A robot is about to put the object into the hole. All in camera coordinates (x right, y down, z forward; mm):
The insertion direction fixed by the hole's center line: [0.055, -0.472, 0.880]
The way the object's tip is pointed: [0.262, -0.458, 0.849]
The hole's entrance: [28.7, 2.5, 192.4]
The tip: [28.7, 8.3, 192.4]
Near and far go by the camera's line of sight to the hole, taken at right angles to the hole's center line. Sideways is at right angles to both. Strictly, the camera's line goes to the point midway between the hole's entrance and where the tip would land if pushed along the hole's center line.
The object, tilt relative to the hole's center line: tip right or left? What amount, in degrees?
Right, 12°
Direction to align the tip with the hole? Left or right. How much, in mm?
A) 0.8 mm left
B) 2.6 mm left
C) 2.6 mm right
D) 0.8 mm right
D
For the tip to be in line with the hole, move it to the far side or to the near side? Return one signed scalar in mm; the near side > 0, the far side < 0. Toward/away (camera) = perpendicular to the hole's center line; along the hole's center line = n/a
+5.0
